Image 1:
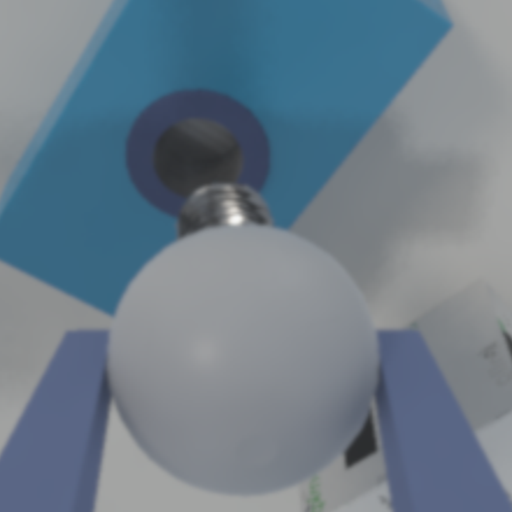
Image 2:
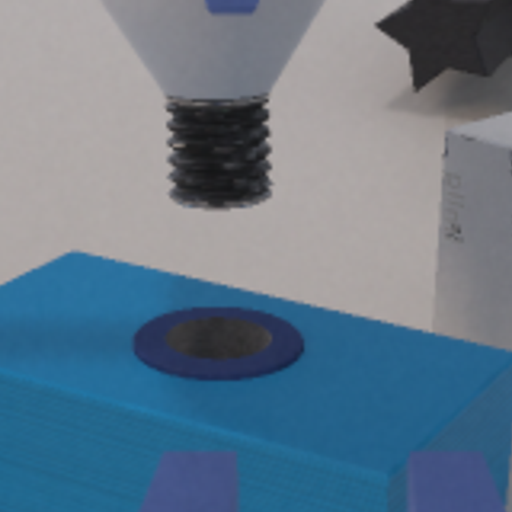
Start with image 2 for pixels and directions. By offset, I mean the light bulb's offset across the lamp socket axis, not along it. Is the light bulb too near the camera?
No
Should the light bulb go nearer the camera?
Yes
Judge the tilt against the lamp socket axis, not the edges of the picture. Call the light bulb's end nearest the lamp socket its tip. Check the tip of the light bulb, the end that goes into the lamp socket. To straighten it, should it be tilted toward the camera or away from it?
Away from it
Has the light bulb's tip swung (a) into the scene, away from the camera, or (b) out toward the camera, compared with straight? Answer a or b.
b
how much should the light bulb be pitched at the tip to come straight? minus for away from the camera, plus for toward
-4.8°
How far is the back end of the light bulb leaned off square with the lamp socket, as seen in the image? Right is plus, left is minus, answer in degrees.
-2.0°
